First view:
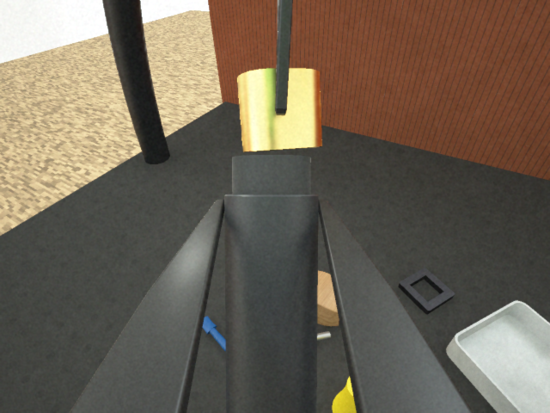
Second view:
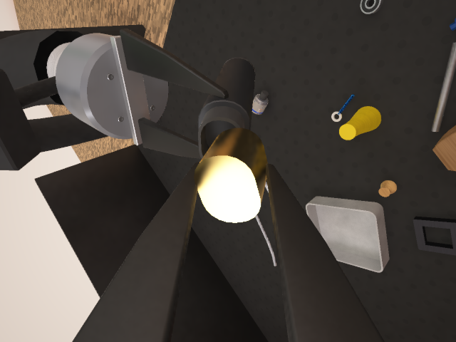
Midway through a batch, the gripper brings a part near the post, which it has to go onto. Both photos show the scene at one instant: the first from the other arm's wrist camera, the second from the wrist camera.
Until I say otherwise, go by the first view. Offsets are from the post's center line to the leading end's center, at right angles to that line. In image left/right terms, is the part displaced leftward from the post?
No

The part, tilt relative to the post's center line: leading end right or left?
Right

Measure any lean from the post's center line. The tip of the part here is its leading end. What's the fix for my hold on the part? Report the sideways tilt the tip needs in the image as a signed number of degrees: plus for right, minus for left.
-4°

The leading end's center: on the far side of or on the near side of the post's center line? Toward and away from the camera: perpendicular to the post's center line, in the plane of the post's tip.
Far side

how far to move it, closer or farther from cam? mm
closer, 12.2 mm

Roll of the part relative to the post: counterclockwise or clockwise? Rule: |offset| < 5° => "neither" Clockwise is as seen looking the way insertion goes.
Counterclockwise

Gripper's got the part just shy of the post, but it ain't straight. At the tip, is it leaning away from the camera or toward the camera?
Away

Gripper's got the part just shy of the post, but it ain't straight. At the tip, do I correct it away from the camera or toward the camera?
Toward

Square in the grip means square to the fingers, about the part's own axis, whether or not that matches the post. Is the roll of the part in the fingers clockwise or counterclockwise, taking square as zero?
Counterclockwise
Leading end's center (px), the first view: (282, 149)
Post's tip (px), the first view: (271, 158)
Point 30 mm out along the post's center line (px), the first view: (271, 86)
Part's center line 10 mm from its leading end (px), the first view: (281, 127)
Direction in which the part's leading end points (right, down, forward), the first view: [0.07, 0.98, 0.19]
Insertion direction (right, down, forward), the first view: [0.00, 1.00, 0.06]
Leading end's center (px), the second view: (240, 158)
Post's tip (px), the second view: (220, 144)
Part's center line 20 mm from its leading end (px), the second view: (232, 177)
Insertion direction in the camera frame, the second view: [0.12, -0.57, 0.81]
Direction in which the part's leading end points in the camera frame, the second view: [0.24, -0.51, 0.83]
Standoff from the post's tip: 5.2 mm
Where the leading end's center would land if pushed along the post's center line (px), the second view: (241, 153)
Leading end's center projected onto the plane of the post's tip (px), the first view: (282, 160)

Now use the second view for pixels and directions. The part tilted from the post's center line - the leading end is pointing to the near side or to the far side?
Far side
